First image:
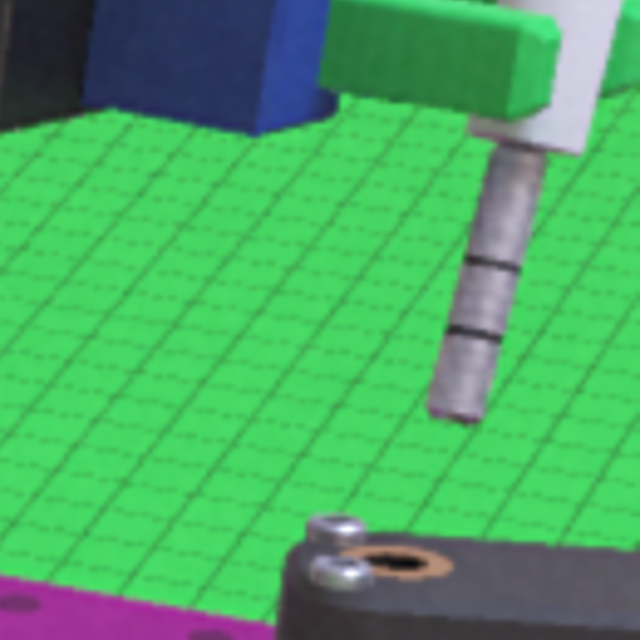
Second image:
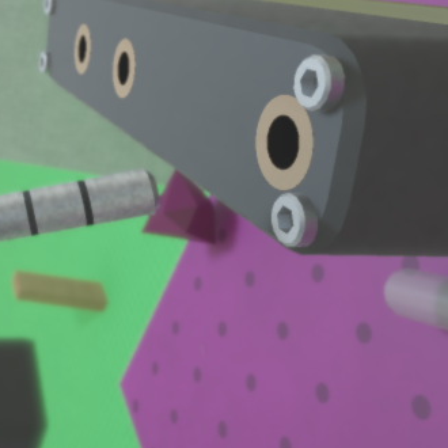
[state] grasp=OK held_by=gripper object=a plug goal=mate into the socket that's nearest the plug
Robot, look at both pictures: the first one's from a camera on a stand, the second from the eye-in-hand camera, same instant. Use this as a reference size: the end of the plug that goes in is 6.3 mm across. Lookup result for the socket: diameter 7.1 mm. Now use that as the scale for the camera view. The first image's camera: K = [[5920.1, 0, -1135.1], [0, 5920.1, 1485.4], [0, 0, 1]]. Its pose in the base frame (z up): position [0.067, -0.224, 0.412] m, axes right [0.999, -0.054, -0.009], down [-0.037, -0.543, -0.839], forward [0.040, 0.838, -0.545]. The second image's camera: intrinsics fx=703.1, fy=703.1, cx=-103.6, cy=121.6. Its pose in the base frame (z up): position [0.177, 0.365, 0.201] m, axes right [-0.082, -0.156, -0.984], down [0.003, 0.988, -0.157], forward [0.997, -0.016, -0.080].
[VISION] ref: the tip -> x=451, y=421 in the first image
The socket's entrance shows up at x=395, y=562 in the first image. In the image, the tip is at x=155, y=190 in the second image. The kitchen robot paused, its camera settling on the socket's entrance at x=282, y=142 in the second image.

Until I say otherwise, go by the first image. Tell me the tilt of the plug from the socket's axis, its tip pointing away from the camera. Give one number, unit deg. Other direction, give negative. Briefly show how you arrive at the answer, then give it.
If it were straight, the plug would be seen about 76° from end-on
It's seen about 92° from end-on
Its back end leans 92 - 76 = 16° farther from the camera, so its tip points closer to the camera
So: -16

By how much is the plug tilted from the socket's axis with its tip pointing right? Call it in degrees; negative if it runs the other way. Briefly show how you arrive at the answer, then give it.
Tip at x=451, y=421
30 mm back along its center line: x=522, y=144
If it were straight, that would be at x=488, y=144
The difference has a component of 34.3 px right
At about 9.65 px/mm, that's 34.3 / 9.65 = 3.6 mm
Its back end leans asin(3.6 / 30) = 7° that way, so its tip points left
So: -7

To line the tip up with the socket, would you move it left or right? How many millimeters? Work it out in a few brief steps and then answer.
Tip at x=451, y=421, socket at x=395, y=562
Gap along the axis ≈ 13.6 mm
Pushed straight in, it lands at x=434, y=544
Its miss has a component of 37.1 px right
Scale that way ≈ 9.45 px/mm
Offset = 37.1 / 9.45 = 3.9 mm
So: left, 3.9 mm

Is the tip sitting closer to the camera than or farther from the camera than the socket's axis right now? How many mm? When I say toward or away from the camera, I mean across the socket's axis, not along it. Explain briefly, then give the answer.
The first image: tip at x=451, y=421, socket at x=395, y=562
The second image: tip at x=155, y=190, socket at x=282, y=142
Let g be the gap along the axis, d the offset away from the first image's camera, and s the offset to the right in the first image
s ≈ 3.9 mm
In the first image it looks 15.4 mm out along the axis: 0.96 g + 0.27 d = 15.4
In the second image it looks 6.8 mm across the axis (down is positive): 0.95 d - 0.33 s = 6.8
Solving: g = 13.6 mm, d = 8.5 mm
So: farther, 8.5 mm
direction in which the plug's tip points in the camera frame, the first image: [-0.20, 0.96, 0.19]
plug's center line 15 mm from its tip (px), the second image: x=44, y=210
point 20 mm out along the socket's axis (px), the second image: x=128, y=139
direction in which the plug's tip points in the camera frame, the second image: [0.97, -0.20, -0.15]
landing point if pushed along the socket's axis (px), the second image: x=253, y=191

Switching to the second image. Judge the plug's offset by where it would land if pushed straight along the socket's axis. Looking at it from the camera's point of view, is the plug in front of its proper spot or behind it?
behind

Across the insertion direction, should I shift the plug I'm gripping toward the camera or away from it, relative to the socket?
I should shift it toward the camera.
